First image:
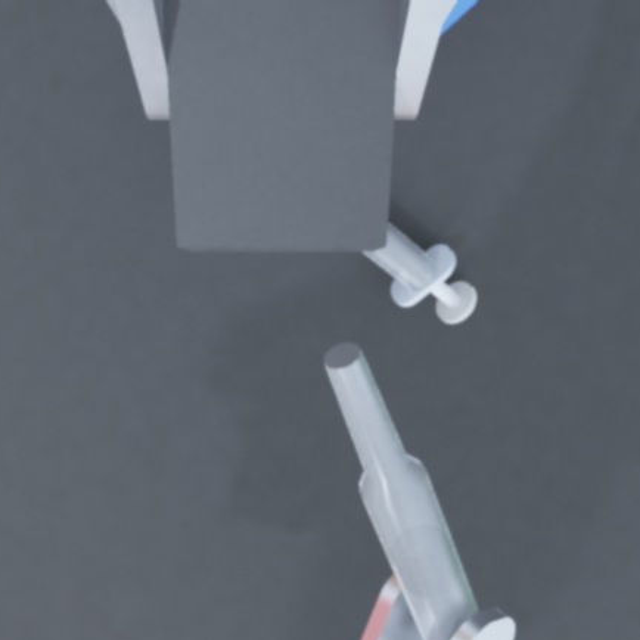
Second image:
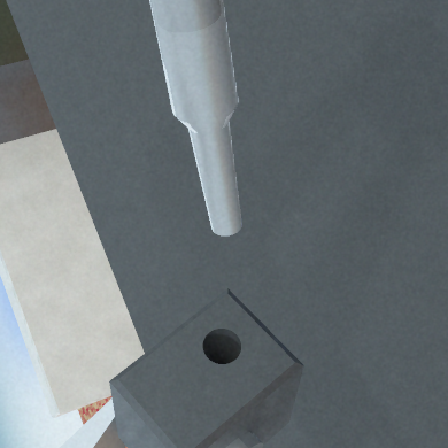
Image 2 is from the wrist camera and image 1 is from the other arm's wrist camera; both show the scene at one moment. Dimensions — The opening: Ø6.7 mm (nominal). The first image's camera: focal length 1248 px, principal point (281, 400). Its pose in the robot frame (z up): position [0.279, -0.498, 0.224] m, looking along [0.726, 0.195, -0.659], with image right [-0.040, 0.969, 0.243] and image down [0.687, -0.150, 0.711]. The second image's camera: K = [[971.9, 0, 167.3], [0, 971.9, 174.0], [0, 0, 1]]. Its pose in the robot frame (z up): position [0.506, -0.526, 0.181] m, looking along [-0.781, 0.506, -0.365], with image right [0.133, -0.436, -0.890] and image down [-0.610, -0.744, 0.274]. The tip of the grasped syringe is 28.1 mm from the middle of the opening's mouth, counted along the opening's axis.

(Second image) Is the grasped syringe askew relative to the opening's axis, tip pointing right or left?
right
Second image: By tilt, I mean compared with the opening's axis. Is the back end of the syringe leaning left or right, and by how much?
Left, 11°
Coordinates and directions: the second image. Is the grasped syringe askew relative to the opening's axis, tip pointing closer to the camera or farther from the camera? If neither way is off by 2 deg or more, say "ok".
closer
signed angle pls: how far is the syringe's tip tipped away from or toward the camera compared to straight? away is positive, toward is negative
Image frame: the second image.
-16°
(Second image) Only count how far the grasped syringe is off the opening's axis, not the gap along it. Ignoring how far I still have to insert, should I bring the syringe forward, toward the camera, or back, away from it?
I should bring it forward.
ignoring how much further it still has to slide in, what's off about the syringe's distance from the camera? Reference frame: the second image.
it's too far
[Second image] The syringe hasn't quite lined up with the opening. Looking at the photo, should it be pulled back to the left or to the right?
It should be pulled back to the right.
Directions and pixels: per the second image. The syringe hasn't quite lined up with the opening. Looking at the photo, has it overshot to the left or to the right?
It has overshot to the left.
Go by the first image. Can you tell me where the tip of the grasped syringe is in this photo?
(342, 355)
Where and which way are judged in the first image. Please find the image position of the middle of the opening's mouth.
(298, 166)
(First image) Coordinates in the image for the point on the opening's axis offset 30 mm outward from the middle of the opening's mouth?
(296, 392)
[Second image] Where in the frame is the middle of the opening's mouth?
(222, 346)
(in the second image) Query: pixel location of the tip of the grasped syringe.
(226, 225)
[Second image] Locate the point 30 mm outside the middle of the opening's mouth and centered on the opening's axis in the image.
(228, 262)
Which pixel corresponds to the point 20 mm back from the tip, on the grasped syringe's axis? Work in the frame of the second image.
(208, 121)
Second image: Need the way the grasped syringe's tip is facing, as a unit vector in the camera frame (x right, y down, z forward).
[0.17, 0.77, 0.62]
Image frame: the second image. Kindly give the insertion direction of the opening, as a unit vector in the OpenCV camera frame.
[0.01, 0.56, 0.83]
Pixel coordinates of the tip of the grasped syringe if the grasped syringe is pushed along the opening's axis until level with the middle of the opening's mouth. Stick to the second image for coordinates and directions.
(220, 306)
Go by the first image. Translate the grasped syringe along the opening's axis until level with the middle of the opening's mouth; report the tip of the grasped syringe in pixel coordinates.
(350, 145)
